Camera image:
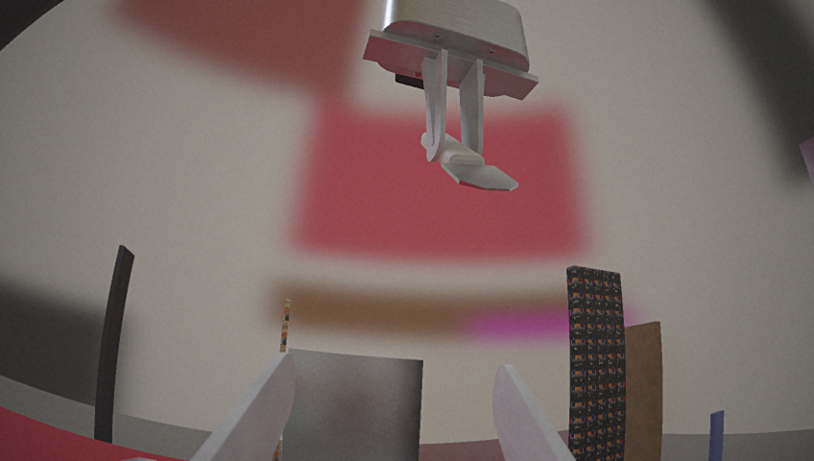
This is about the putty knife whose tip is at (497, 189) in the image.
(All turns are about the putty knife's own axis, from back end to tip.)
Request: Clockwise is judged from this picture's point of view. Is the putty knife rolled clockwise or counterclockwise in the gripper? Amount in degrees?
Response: counterclockwise, 8 deg
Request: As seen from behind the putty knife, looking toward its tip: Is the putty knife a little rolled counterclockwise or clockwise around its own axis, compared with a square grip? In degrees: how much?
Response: clockwise, 8 deg
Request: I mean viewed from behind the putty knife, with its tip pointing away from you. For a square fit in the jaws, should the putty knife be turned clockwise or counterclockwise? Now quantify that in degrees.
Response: counterclockwise, 8 deg
